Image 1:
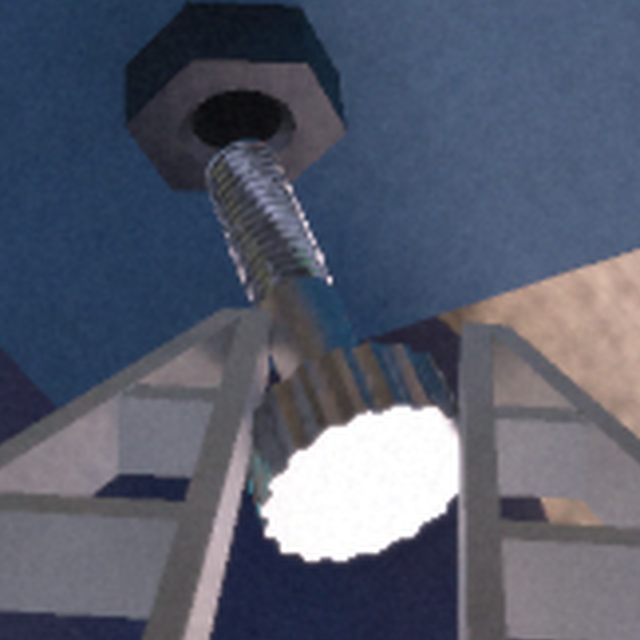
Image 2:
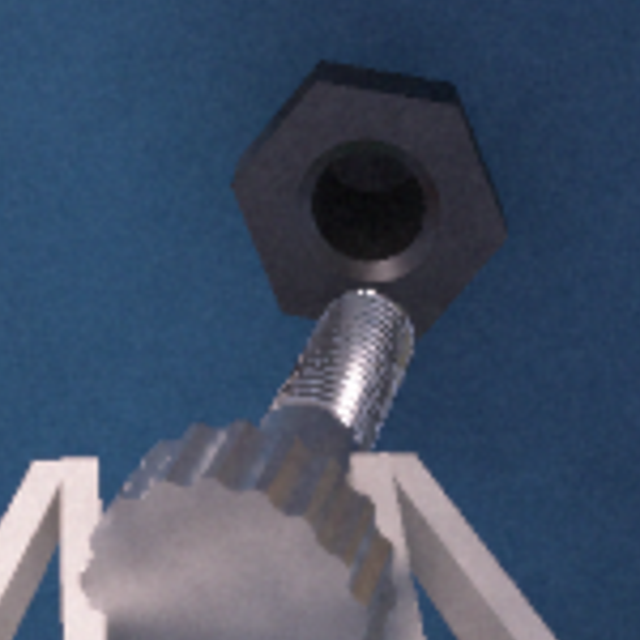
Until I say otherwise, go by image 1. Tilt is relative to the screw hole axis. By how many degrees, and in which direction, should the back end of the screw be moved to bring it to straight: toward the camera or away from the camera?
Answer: 6°, away from the camera
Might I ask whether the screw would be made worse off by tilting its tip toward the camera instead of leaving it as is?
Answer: No
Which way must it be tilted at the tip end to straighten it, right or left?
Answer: right
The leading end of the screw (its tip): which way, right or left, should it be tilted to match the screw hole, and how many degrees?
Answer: Right, 12°
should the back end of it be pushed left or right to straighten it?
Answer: left
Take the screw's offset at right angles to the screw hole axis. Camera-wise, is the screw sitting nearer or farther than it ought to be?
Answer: nearer
